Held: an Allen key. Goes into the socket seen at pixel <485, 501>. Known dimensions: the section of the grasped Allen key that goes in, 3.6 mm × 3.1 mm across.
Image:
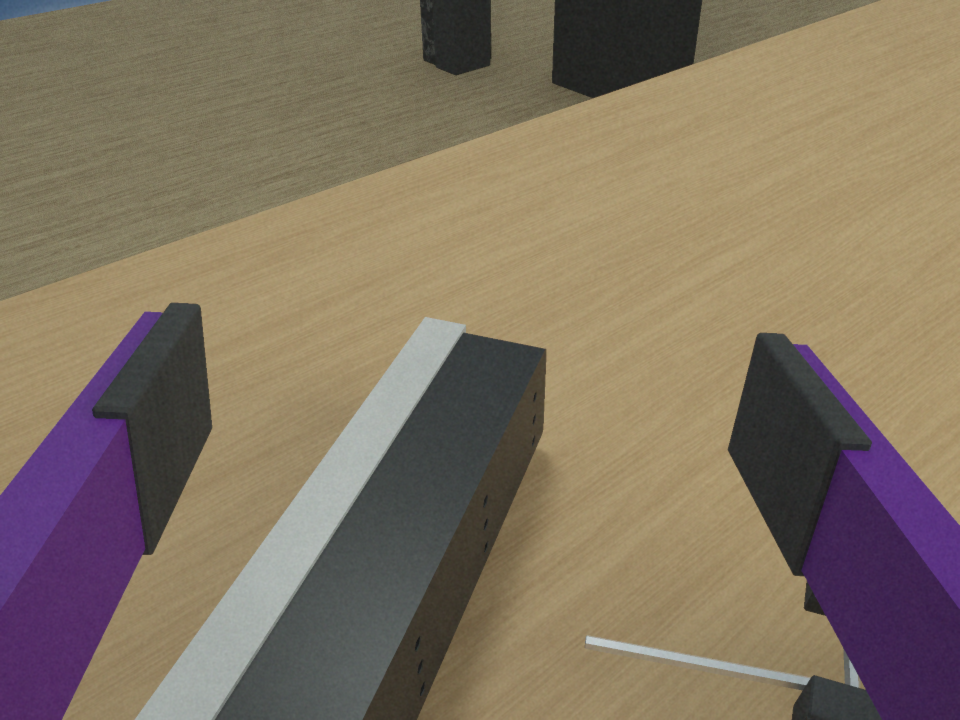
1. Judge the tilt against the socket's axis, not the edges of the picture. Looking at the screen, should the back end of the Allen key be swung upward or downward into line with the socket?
downward

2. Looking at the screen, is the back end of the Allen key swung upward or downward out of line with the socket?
upward

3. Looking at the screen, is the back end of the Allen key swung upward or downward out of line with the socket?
upward

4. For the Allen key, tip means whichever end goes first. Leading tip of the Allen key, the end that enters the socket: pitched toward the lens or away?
Toward the lens

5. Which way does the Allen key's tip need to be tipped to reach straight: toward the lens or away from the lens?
Away from the lens, by 3°.

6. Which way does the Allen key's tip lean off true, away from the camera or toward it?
Toward

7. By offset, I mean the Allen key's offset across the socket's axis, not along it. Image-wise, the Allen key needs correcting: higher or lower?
Higher

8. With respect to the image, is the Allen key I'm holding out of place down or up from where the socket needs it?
down

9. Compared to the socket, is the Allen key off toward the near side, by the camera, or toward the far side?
Toward the near side, 22.5 mm.
